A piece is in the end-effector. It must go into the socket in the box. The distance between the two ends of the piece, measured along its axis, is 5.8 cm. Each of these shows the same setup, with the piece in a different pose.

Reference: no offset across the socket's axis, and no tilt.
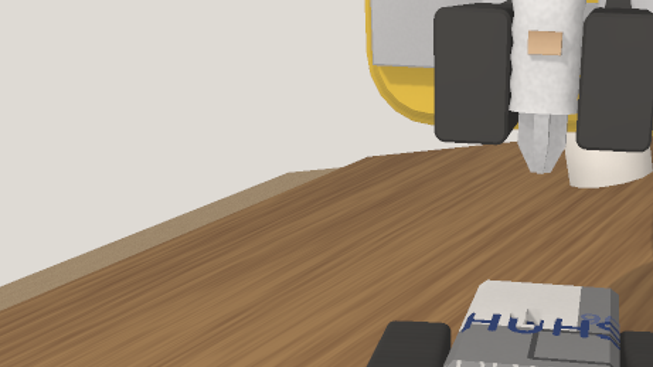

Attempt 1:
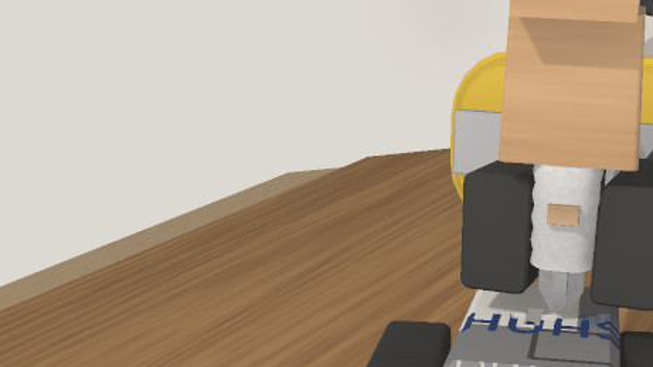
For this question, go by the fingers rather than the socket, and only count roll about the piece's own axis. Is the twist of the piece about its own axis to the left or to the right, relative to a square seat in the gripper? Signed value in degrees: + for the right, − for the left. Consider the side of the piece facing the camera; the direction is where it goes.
6
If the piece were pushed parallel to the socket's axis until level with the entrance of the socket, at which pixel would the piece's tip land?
(559,317)

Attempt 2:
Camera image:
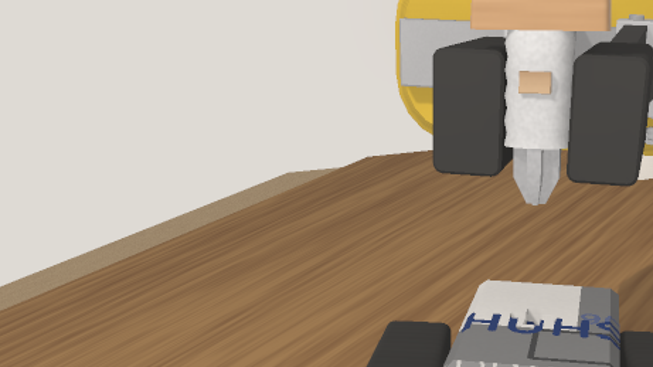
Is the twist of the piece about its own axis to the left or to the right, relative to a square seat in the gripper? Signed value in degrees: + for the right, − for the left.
0
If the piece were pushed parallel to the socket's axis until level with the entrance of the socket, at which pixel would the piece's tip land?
(531,308)

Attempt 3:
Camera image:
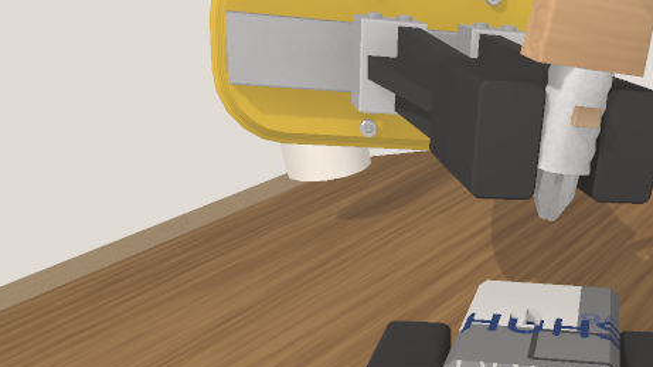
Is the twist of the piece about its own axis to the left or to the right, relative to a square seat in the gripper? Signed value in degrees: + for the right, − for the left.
10
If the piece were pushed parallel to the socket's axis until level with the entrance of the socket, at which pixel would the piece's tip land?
(543,287)

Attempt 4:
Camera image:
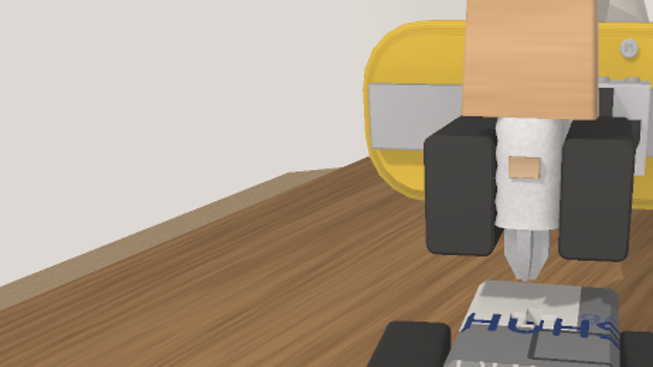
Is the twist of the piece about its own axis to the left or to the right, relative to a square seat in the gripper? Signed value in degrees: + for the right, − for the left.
-4
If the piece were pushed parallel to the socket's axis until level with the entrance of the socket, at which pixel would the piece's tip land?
(525,312)
